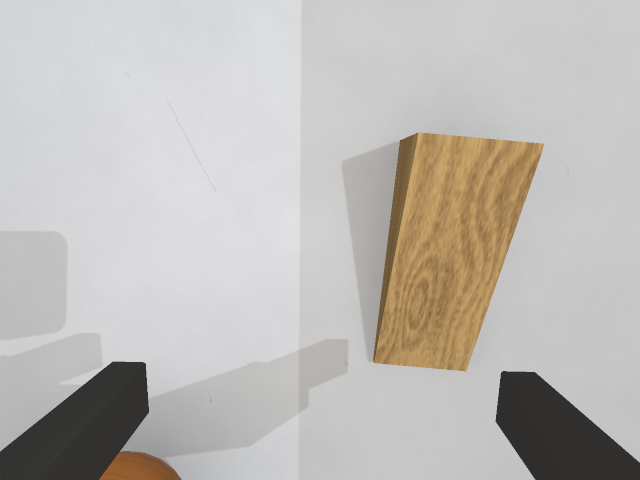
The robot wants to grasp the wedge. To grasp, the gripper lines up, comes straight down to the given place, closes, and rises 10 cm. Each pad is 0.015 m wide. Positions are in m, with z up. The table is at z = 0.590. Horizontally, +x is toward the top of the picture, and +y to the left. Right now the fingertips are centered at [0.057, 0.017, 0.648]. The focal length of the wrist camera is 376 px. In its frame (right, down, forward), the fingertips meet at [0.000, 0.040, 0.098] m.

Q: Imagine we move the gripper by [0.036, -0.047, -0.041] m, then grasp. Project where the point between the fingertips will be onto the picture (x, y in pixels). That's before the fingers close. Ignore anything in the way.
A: [458, 232]

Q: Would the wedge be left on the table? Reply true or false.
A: false

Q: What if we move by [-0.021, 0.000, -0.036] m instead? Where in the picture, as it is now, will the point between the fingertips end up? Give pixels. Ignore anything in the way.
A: [322, 389]

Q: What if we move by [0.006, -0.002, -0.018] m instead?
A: [330, 341]

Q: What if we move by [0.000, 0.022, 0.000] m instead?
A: [236, 392]
